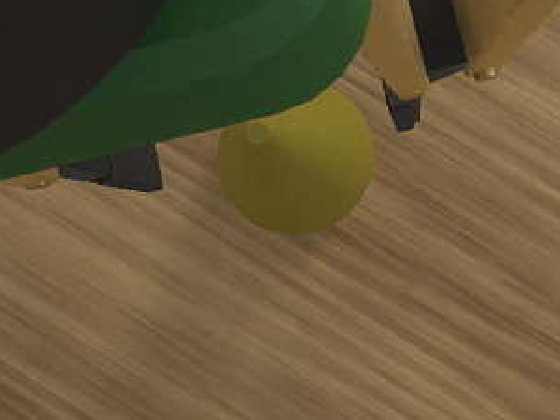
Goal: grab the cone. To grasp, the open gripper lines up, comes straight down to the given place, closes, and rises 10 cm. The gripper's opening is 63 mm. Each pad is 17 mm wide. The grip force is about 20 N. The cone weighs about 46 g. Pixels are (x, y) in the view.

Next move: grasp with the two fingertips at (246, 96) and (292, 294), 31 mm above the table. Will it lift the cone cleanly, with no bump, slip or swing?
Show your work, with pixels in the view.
Way in: clear.
The fingers overlap it by 27 mm from their tips.
Width at the pads: 28 mm
Once gripped, the pads press on it about 25° from head-on.
Weight: about 46 g
Center of mass: (286, 150), 5 mm horizontally from the middle of where it's gripped
The pads can hold that.
Answer: Yes
